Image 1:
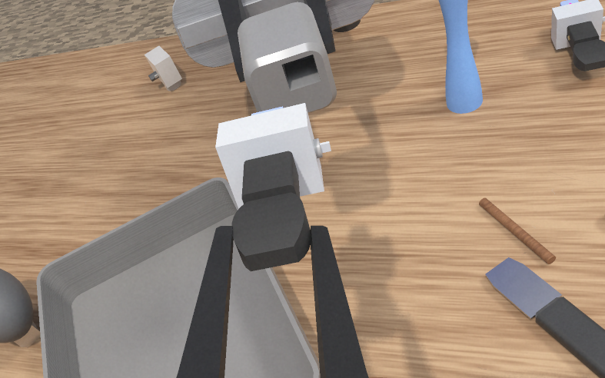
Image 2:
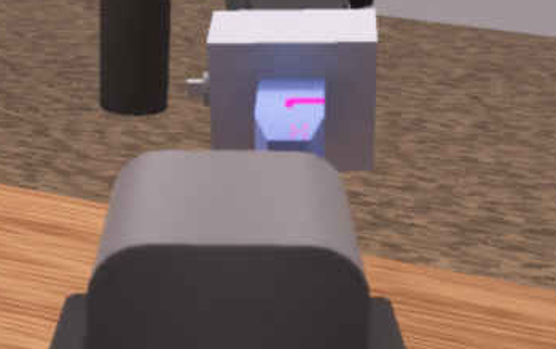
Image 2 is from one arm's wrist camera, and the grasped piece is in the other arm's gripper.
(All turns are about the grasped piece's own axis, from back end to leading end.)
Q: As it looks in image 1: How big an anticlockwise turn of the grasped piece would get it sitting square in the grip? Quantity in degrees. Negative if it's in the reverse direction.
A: -15
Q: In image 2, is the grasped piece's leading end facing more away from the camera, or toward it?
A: Toward
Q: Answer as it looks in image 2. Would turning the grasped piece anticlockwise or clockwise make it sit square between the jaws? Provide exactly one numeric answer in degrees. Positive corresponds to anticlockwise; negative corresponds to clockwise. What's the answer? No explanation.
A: 15
